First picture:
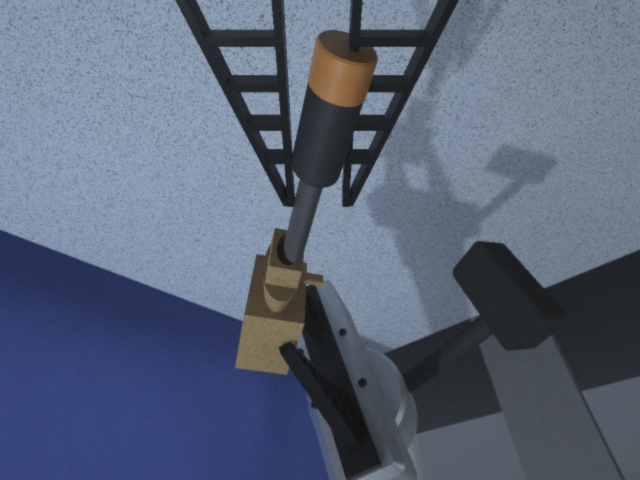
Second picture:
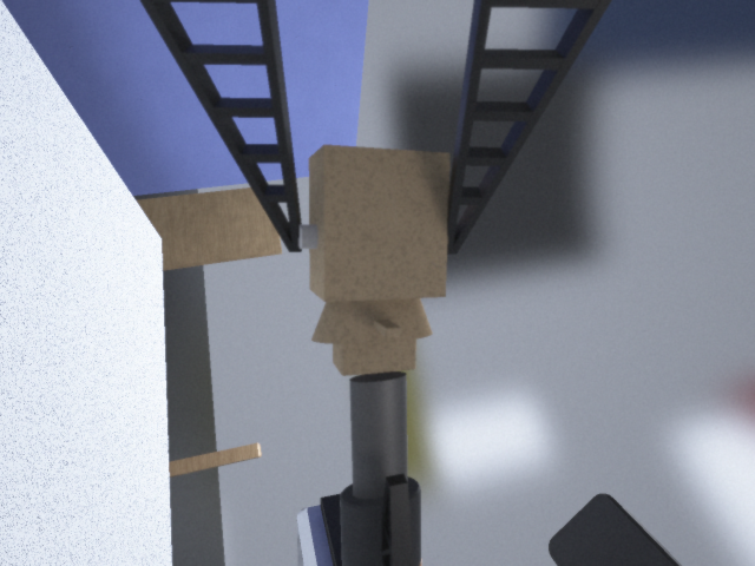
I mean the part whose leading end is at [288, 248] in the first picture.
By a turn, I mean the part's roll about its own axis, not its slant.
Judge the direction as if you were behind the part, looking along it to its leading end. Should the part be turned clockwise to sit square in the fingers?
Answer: Yes
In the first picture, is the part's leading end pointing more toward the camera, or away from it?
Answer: Toward
